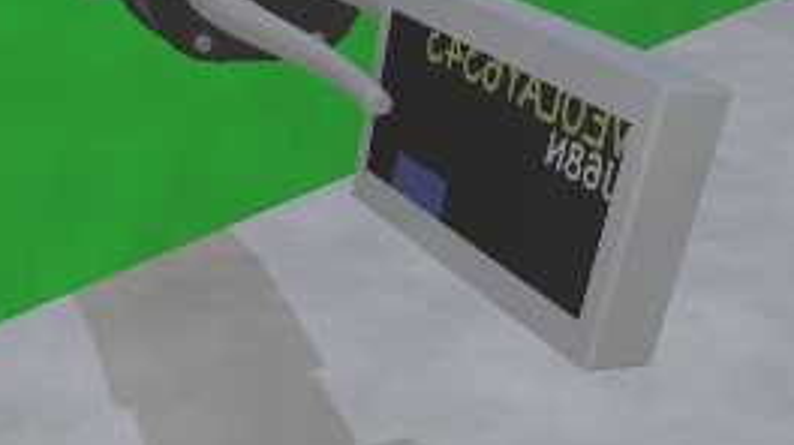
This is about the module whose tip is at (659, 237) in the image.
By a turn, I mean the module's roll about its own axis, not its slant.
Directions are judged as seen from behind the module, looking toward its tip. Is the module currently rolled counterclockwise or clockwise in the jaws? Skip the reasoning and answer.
counterclockwise
